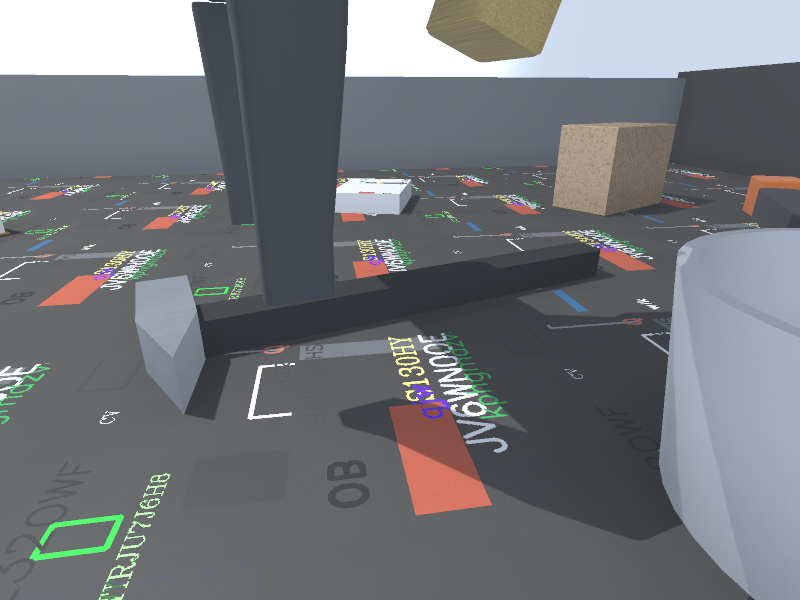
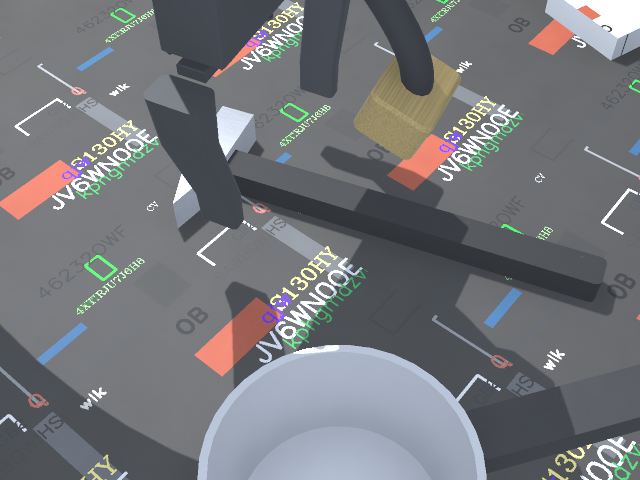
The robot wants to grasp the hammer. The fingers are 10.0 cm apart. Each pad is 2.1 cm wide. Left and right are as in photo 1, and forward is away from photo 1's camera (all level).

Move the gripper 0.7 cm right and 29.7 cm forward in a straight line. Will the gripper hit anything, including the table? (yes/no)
no
